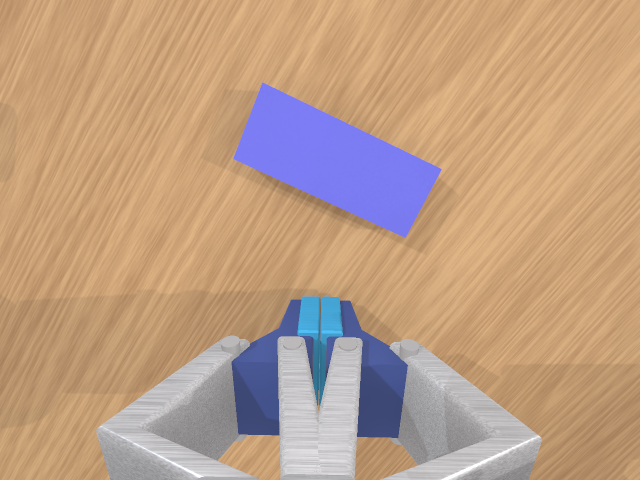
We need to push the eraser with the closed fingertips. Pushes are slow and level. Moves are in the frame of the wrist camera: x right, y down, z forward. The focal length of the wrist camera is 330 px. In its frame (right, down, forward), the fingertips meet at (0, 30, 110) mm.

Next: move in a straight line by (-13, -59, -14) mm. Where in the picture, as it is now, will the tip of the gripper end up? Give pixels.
(276, 142)

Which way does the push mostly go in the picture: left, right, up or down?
up

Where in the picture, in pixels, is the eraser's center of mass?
(336, 163)

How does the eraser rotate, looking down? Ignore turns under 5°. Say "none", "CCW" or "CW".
CW

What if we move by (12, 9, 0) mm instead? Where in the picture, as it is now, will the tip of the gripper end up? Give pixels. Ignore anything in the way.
(356, 357)
